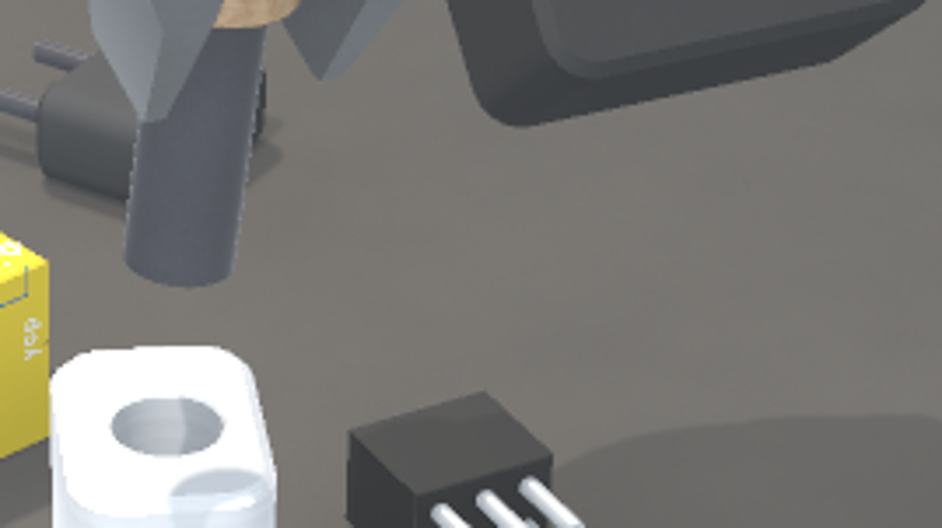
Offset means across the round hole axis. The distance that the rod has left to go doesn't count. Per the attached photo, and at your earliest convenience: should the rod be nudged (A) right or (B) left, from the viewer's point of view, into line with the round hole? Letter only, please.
B
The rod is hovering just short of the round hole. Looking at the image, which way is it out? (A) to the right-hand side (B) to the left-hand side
A
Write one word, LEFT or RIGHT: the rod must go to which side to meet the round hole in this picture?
LEFT
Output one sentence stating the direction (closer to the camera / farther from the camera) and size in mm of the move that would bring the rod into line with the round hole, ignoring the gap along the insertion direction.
Move it 3.2 mm farther from the camera.
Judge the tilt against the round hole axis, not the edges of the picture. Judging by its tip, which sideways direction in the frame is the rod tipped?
Left
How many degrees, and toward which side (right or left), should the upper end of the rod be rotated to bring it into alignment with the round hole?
6° to the left
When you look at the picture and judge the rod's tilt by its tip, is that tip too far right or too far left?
The tip is too far left.
